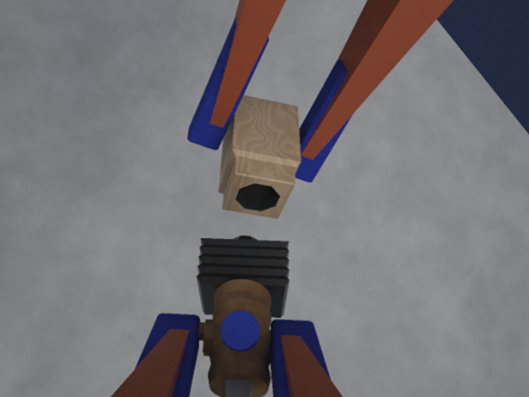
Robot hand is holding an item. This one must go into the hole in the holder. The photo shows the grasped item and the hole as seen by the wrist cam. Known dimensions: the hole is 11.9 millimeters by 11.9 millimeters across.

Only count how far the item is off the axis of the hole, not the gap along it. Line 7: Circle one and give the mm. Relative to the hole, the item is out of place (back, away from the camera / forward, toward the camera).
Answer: Forward, toward the camera, 1.1 mm
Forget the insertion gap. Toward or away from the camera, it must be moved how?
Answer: Away from the camera
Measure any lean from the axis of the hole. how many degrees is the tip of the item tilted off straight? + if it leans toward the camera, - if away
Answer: +6°
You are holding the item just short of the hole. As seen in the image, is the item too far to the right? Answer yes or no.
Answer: No
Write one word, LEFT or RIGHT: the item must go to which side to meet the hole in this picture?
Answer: RIGHT
